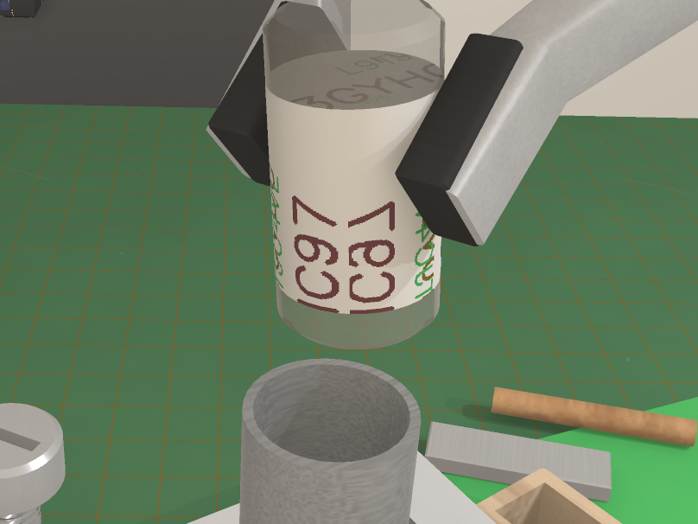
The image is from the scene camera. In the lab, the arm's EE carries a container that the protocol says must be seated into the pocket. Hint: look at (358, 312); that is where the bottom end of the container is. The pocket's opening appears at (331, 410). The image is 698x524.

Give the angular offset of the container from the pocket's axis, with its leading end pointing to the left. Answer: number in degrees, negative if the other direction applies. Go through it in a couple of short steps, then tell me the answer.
Leading end at (358, 312)
50 mm back along its center line: (353, 35)
If it were straight, that would be at (380, 38)
The difference has a component of 27.1 px to the left
At about 6.49 px/mm, that's 27.1 / 6.49 = 4.2 mm
Its top leans asin(4.2 / 50) = 5° that way, so its leading end points to the right
Answer: -5

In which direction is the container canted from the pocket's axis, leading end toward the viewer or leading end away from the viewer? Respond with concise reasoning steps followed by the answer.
If it were straight, the container would be seen about 57° from end-on
It's seen about 59° from end-on
Its top leans 59 - 57 = 2° away from the viewer, so its leading end points toward the viewer
Answer: toward

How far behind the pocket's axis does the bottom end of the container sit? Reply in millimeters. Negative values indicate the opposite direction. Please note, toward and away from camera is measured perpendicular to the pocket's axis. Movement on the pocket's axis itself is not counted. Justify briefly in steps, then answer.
Leading end at (358, 312), pocket at (331, 410)
Gap along the axis ≈ 25.5 mm
Pushed straight in, it lands at (348, 427)
Its miss has a component of 15.6 px toward the viewer
Scale that way ≈ 3.32 px/mm
Offset = 15.6 / 3.32 = 4.7 mm
Answer: -4.7

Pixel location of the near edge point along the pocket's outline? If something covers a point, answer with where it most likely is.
(326, 461)

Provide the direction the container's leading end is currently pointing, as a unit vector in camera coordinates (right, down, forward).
[0.05, 0.89, 0.45]
